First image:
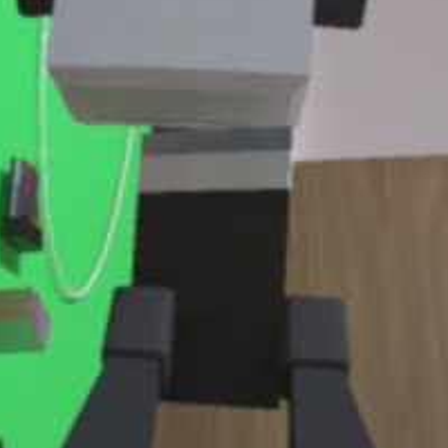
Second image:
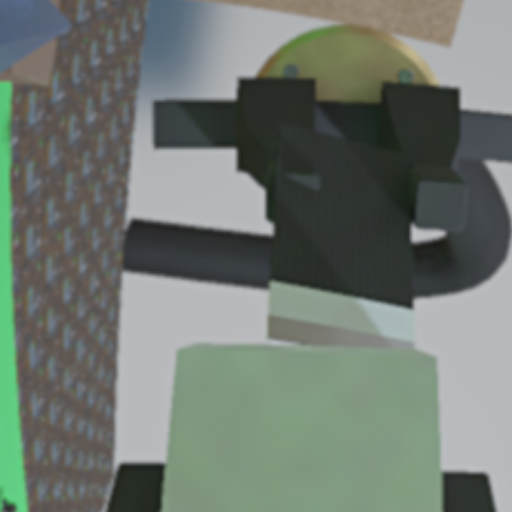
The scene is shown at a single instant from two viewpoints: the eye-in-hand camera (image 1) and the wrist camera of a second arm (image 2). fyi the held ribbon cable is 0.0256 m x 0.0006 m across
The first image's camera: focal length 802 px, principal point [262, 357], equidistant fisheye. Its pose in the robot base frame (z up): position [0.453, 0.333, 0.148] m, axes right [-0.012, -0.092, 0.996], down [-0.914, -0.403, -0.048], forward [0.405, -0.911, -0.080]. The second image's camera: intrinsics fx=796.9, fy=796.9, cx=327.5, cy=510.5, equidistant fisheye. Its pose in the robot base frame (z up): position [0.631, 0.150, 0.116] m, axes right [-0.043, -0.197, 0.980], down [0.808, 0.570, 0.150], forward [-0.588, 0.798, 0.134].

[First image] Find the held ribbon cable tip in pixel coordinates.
[215, 129]
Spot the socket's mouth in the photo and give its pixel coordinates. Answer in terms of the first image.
[175, 121]
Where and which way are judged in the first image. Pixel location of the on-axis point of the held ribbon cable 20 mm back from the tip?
[207, 252]
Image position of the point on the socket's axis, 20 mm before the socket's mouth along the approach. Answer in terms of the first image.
[166, 240]
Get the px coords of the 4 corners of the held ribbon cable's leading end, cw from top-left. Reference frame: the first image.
[144, 132], [289, 125], [290, 126], [145, 133]
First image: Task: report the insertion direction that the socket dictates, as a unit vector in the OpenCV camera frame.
[0.05, -1.00, 0.08]
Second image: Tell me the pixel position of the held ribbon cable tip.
[343, 351]
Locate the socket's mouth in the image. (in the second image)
[302, 353]
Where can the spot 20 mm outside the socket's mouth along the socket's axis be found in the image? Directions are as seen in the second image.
[306, 248]
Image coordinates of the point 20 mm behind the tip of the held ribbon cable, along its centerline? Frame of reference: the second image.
[344, 245]
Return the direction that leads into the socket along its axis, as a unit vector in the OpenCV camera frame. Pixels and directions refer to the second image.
[-0.02, 0.96, -0.28]
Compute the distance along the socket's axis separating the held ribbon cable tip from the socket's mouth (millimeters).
2.0
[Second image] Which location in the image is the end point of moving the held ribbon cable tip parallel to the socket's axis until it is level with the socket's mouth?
[343, 362]
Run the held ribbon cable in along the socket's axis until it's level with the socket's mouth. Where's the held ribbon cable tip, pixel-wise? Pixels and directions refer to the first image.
[215, 117]
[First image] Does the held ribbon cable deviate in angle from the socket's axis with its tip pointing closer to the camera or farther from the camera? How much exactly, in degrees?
4 degrees closer
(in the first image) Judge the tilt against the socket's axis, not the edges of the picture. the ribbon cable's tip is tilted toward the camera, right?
yes
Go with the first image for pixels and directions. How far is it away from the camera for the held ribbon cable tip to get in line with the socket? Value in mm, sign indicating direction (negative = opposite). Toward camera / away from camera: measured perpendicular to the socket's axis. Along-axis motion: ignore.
3.1
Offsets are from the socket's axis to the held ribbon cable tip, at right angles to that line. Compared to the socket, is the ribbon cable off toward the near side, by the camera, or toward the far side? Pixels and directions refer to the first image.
Toward the near side, 3.1 mm.
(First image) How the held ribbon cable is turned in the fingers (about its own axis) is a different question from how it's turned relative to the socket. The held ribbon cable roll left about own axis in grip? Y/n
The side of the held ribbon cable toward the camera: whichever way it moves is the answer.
Yes
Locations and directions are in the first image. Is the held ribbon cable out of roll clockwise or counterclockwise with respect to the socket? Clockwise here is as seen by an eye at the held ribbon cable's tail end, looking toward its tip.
Counterclockwise
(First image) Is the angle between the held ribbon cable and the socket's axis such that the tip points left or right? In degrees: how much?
0 degrees
